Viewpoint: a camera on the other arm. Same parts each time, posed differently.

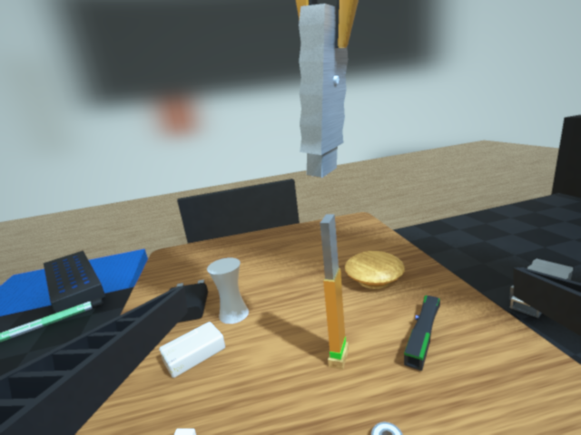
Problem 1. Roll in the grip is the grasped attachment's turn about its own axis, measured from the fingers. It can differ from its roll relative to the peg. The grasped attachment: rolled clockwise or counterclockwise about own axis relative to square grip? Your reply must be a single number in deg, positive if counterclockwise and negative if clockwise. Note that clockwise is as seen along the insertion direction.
0
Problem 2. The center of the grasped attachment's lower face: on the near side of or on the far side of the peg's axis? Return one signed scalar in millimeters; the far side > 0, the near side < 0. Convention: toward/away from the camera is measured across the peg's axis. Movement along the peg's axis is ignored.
-6
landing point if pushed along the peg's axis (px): (326, 221)

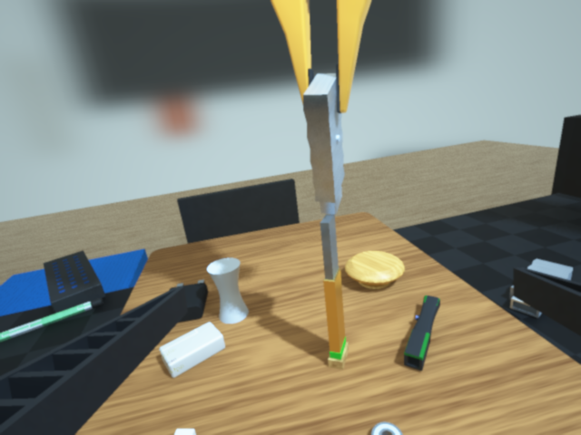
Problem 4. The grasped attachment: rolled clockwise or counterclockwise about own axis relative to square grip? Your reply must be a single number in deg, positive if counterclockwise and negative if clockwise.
-1
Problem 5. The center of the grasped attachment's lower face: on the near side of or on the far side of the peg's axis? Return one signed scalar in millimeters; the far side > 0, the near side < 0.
+15
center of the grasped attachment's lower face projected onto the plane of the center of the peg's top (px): (332, 210)

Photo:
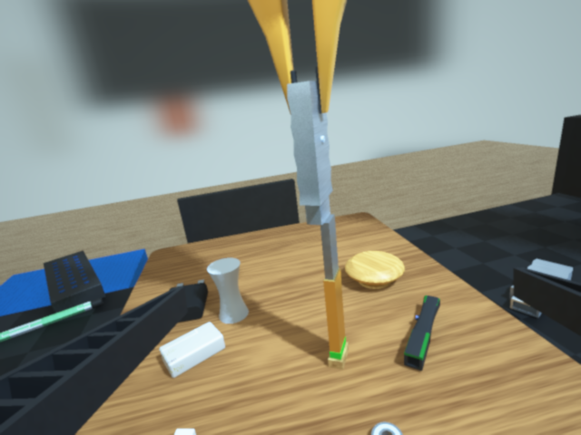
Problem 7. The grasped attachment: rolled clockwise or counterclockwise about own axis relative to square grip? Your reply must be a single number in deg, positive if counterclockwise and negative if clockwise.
0
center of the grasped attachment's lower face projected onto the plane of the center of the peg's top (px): (318, 219)

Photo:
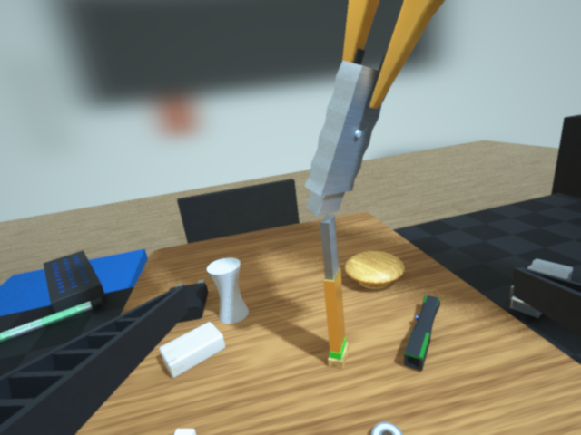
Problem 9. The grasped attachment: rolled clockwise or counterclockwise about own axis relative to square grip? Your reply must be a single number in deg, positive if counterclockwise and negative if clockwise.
-7
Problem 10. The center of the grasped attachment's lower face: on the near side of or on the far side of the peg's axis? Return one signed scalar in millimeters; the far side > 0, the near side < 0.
-7
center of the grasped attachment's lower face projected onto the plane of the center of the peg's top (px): (323, 222)

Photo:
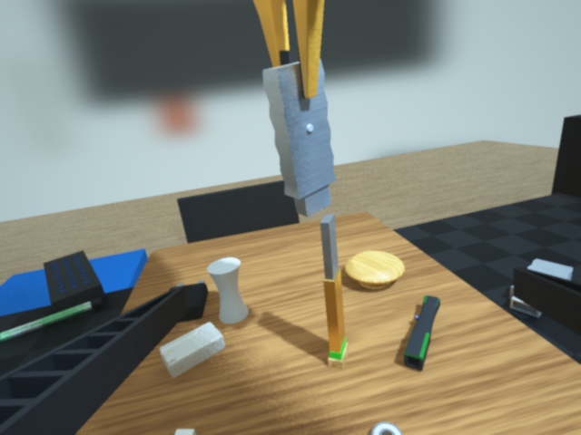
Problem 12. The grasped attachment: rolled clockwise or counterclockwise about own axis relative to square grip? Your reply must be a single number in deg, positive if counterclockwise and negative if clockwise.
0
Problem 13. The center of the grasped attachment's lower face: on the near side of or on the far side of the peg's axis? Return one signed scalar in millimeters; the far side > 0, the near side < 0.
-6
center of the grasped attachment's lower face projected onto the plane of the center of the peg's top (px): (315, 223)

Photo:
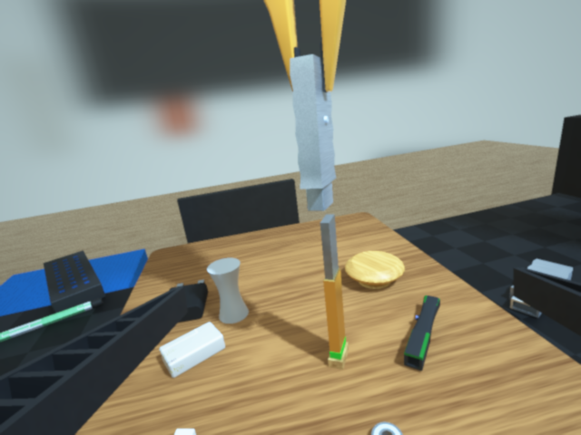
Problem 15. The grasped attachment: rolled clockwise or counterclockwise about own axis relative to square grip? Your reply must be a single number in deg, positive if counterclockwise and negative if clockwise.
0
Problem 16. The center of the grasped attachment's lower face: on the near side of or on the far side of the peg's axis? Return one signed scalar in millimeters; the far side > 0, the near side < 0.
-8
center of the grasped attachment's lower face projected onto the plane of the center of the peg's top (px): (322, 223)
